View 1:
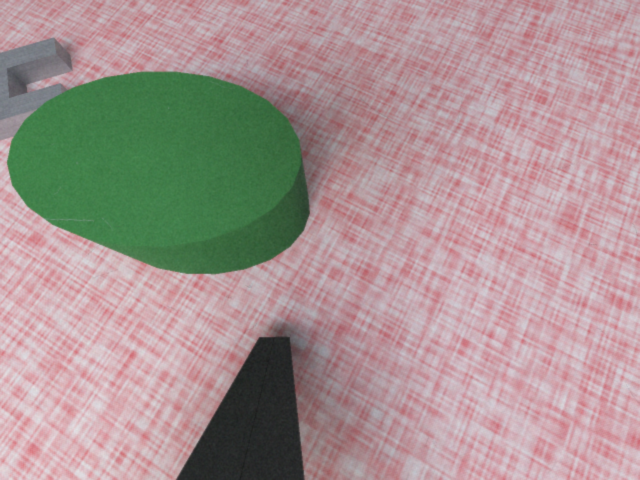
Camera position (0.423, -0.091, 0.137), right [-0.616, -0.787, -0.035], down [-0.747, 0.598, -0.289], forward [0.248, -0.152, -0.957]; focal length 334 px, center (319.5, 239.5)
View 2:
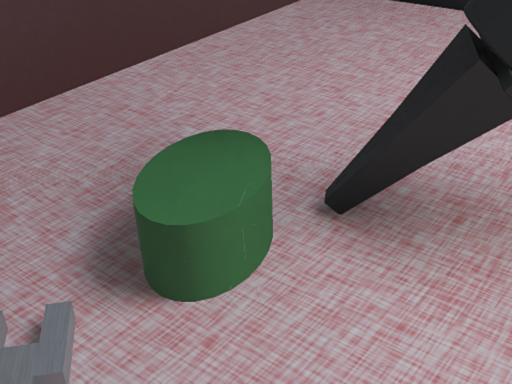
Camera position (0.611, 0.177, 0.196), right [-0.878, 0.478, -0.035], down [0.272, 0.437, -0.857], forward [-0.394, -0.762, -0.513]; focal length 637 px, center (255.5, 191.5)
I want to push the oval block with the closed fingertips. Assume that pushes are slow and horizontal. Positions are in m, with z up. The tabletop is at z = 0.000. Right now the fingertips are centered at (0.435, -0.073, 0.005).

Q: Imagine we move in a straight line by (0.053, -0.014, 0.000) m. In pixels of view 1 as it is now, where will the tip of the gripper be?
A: (230, 222)

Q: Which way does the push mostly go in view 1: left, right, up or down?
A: up

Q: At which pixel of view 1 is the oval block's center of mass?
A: (180, 181)

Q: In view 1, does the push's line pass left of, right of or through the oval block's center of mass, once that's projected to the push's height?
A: Right of it

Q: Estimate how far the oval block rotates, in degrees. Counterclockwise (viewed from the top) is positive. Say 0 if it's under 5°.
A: 6
